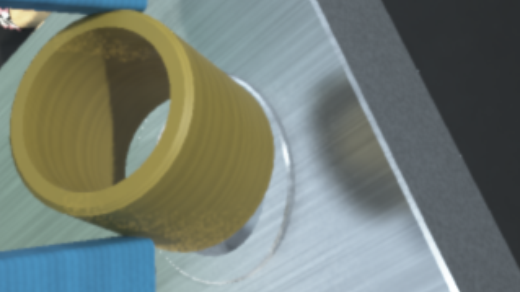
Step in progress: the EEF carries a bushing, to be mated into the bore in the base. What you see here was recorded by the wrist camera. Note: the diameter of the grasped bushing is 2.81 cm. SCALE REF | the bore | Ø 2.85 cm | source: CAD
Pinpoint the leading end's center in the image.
(188, 161)
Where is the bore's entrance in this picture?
(205, 177)
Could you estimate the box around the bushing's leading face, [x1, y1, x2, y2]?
[110, 75, 274, 252]
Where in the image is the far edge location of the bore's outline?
(152, 181)
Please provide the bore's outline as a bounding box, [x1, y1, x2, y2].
[152, 99, 265, 256]
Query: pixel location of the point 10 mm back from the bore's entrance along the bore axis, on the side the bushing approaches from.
(165, 181)
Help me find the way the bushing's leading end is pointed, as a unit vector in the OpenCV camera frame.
[0.48, 0.27, 0.84]
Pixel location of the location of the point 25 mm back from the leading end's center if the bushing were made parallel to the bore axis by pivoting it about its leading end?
(58, 170)
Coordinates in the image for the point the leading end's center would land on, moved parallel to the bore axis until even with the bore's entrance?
(274, 155)
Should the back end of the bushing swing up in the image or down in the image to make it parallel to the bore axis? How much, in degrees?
down, 16°
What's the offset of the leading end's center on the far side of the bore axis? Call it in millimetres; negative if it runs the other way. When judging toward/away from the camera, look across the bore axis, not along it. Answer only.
-16.5
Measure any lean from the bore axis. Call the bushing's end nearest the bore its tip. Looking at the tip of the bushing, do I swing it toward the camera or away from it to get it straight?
Toward
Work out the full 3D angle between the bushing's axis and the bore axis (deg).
25°
